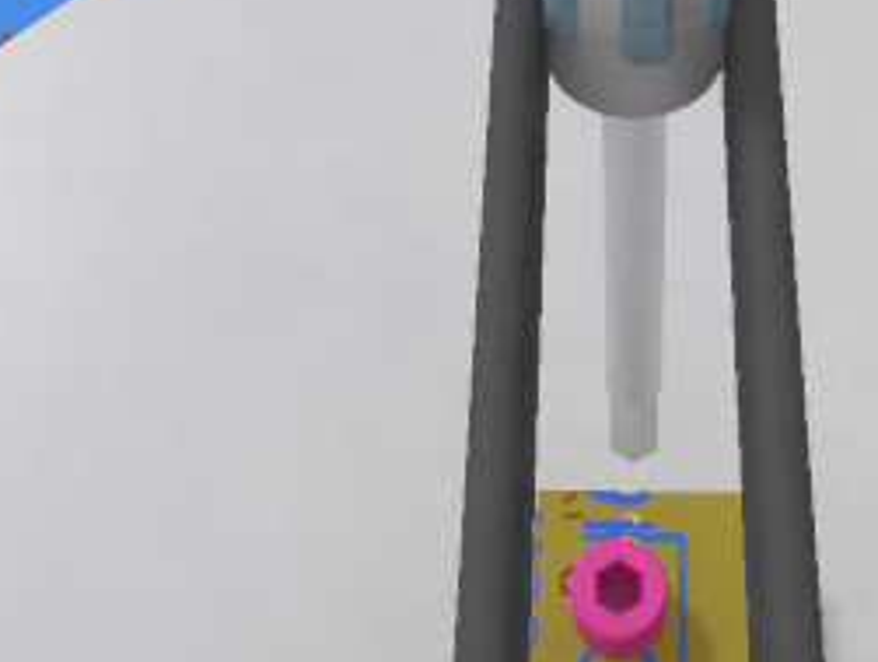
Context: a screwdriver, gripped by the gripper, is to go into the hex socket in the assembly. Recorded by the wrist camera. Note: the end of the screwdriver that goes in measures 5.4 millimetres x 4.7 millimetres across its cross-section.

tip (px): (633, 440)
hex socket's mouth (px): (619, 587)
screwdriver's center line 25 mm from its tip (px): (634, 292)
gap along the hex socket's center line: 30.9 mm
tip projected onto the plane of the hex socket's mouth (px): (636, 544)

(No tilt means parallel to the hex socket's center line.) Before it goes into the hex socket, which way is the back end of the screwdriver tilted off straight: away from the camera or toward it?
The back end is tilted 9° away from the camera.

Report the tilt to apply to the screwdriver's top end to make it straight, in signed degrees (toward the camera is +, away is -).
+9°

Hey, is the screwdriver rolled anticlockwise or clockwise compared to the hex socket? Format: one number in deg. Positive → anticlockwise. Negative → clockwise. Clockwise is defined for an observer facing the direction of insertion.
1

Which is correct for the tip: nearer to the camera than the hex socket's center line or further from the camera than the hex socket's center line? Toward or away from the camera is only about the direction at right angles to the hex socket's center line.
further

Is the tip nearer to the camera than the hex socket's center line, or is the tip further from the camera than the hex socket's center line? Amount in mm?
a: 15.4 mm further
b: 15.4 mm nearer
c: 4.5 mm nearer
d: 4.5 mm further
d
